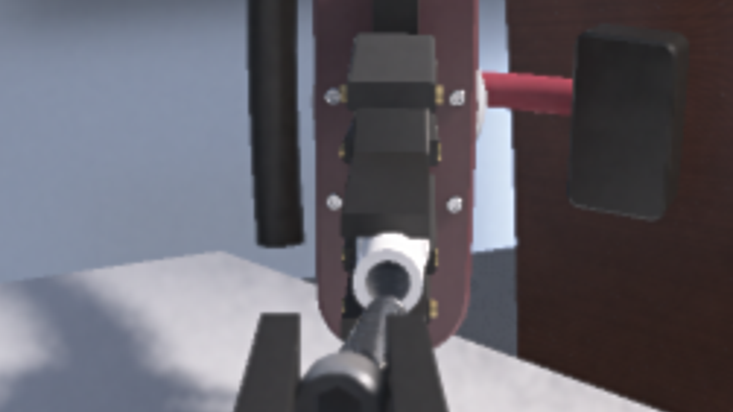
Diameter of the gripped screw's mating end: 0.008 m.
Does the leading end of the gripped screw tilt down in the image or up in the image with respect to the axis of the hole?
down
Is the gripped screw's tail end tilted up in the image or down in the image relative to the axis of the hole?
up
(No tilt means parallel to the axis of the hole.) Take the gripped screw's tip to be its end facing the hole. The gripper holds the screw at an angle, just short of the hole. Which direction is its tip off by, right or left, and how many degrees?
Right, 5 degrees
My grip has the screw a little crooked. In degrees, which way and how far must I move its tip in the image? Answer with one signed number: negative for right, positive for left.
5°
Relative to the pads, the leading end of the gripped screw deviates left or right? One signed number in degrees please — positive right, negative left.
8
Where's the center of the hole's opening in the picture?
(388, 283)
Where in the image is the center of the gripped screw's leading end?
(385, 316)
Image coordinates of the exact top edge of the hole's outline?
(388, 260)
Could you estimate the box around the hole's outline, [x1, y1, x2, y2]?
[365, 260, 410, 305]
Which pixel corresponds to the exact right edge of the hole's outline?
(411, 283)
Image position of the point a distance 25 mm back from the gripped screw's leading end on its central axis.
(368, 351)
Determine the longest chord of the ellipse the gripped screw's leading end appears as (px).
43 px
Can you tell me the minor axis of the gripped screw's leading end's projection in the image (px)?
41 px
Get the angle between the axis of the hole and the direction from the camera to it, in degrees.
13°
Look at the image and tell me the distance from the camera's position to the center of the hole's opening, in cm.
22.5 cm
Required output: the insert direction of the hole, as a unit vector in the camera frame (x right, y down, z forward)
[0.13, -0.24, 0.96]
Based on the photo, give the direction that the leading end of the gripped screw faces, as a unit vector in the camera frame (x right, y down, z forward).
[0.22, -0.20, 0.96]
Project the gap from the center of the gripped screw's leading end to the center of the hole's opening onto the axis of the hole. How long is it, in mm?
Can't tell exactly from nearly end-on: about 11 to 35 mm. A side view would settle it.
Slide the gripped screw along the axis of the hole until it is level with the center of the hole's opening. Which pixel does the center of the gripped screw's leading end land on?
(389, 283)
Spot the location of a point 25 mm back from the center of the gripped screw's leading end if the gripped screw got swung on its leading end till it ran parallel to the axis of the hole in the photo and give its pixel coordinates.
(381, 357)
